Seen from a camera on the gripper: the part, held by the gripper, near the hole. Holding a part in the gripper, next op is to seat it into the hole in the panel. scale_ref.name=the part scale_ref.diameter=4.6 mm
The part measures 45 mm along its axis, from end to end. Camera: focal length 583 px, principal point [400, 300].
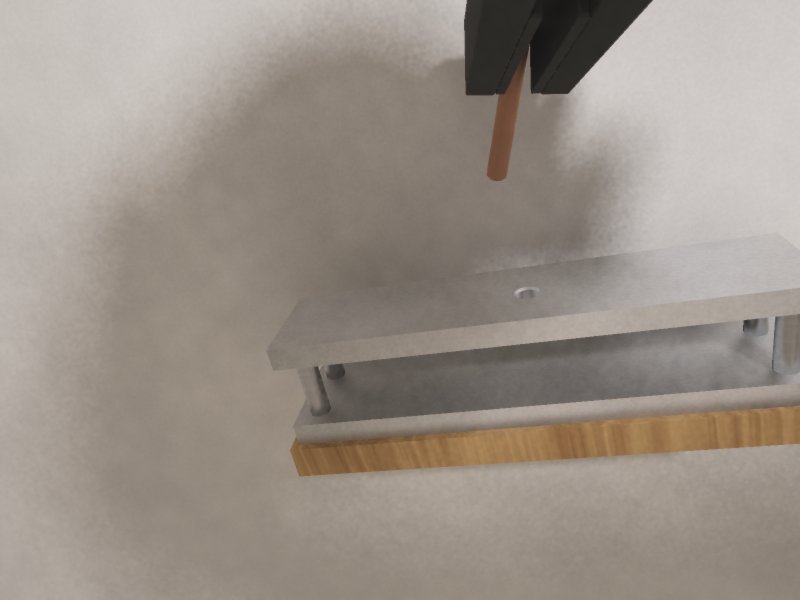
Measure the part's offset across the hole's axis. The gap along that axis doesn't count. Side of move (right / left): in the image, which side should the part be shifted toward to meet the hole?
Right
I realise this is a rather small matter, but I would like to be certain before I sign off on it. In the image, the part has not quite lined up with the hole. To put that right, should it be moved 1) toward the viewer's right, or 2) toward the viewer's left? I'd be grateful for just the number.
1
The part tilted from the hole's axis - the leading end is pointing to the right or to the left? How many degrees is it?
left, 16.6 degrees
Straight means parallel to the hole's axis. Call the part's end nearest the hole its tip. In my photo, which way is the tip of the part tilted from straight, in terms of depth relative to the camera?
Away from the camera
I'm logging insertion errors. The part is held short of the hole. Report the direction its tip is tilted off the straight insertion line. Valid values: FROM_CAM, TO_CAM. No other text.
FROM_CAM
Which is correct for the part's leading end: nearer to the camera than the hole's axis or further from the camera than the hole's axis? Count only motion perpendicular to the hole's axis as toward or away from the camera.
further
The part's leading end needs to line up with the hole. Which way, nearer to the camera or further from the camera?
nearer
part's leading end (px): [495, 178]
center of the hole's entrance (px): [527, 292]
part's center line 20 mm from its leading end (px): [511, 86]
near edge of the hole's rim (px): [528, 297]
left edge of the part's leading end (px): [489, 177]
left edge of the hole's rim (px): [516, 294]
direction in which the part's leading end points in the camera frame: [-0.07, 0.85, 0.53]
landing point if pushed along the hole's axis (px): [508, 269]
